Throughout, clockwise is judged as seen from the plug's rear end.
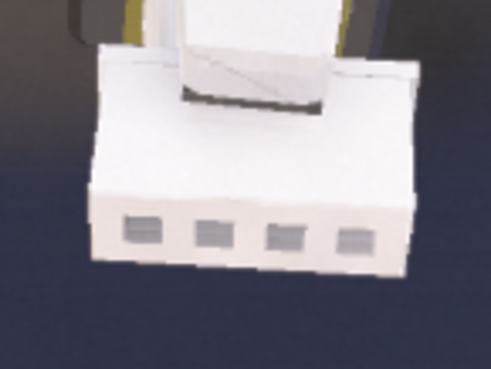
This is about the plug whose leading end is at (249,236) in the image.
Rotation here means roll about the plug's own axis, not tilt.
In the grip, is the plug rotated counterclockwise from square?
No
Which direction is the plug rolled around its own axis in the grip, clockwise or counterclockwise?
Clockwise
